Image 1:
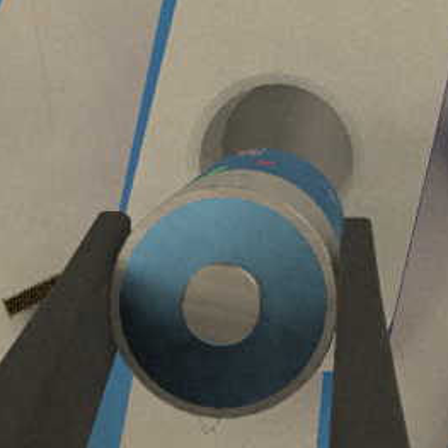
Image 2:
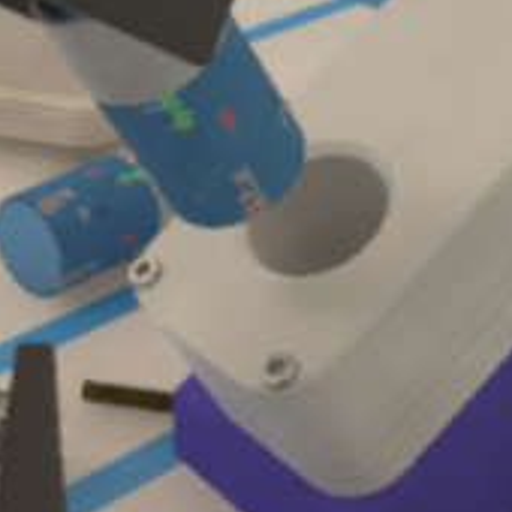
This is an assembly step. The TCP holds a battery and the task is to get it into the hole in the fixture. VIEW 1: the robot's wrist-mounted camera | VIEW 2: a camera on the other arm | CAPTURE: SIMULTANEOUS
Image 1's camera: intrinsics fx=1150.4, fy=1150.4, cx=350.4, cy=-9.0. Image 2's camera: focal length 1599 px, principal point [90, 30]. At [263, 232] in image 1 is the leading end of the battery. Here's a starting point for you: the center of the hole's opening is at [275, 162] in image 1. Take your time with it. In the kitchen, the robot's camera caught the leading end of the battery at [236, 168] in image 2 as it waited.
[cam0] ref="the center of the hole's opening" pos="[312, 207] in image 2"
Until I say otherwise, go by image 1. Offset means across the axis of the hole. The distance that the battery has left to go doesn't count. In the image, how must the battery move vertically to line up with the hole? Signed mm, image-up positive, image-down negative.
+9 mm

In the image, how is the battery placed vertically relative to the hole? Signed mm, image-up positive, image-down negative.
-9 mm

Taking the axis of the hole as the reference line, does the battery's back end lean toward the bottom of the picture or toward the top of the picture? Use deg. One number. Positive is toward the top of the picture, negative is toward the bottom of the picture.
0.0

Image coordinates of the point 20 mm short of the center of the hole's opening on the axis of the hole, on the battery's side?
[265, 174]

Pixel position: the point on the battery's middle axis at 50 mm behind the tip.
[222, 302]

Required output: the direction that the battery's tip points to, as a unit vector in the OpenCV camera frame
[0.01, 0.05, 1.00]

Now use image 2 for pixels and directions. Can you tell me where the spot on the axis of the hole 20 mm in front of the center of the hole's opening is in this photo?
[268, 137]

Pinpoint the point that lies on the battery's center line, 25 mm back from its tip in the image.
[172, 72]

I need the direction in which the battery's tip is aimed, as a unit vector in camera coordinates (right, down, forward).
[0.46, 0.67, 0.58]

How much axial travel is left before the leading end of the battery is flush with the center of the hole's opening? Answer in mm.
22 mm

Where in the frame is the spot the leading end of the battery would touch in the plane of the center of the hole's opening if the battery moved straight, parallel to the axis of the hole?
[286, 244]

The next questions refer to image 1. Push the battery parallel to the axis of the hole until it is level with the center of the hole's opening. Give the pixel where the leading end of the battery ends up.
[274, 212]

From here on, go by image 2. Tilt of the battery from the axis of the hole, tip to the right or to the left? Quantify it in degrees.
0.0 deg
